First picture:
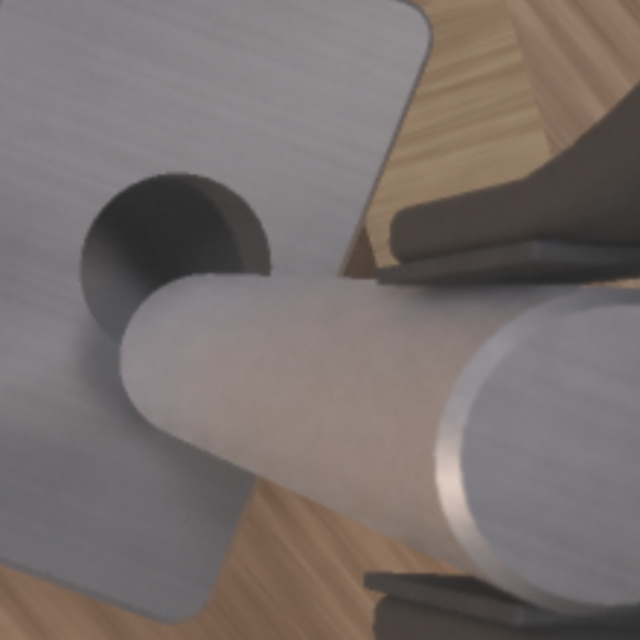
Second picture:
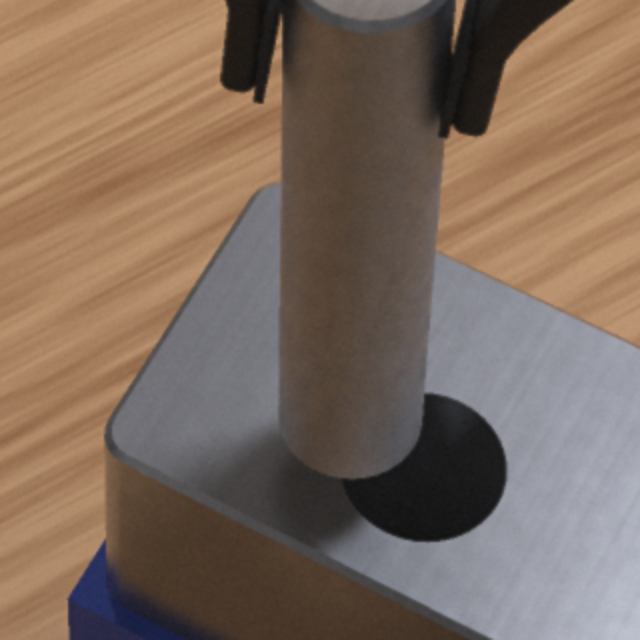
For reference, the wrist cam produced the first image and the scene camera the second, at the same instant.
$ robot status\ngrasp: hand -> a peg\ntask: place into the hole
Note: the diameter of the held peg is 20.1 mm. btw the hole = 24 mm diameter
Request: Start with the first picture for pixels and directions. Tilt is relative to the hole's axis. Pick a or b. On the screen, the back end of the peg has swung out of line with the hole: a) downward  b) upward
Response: a
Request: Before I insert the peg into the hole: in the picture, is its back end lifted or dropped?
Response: Dropped
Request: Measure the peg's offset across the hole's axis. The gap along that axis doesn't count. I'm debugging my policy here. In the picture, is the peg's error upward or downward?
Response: Downward
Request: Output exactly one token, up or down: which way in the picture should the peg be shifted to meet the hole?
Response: up
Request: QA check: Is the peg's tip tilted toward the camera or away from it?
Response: The tip is tilted 3° away from the camera.
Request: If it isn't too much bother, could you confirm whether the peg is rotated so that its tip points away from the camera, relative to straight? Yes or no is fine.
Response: Yes
